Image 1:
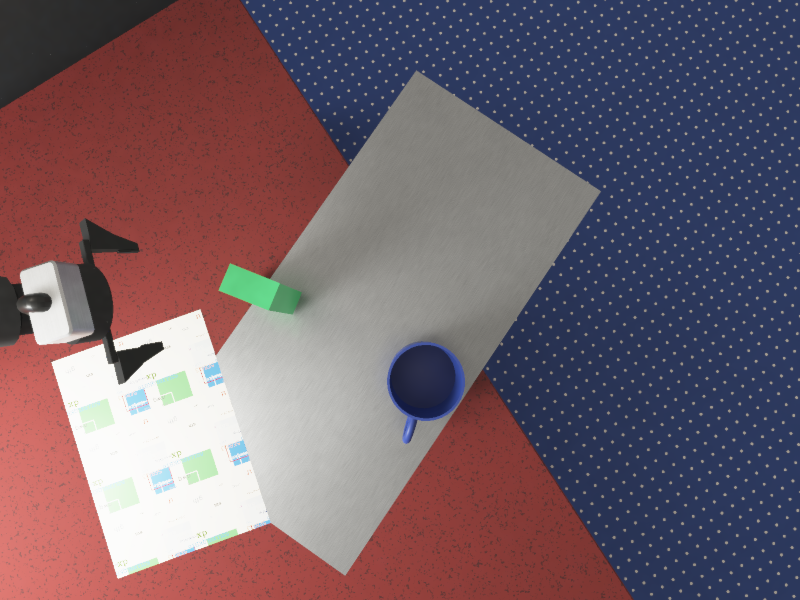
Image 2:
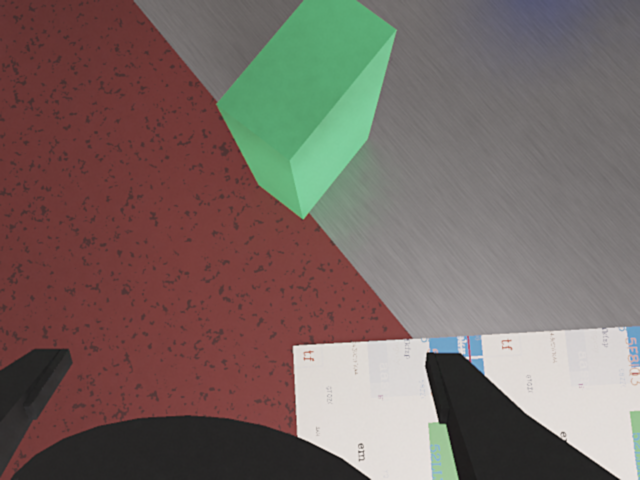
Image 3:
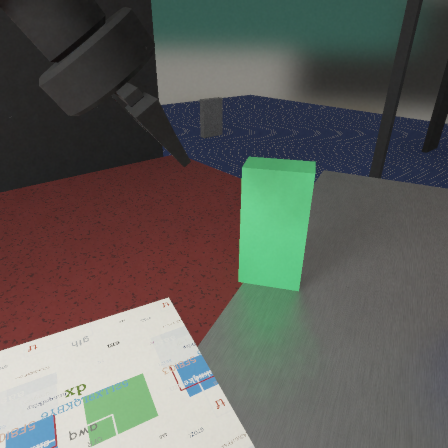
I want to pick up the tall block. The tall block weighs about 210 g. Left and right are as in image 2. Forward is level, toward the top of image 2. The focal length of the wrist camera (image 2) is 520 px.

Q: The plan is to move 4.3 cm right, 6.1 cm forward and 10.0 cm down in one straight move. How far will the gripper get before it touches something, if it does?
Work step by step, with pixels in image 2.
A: Path of the gripper's tip: (248, 356) to (368, 207)
Height above the table: 14.5 cm to 4.5 cm
Nothing is in the way.
Answer: All the way
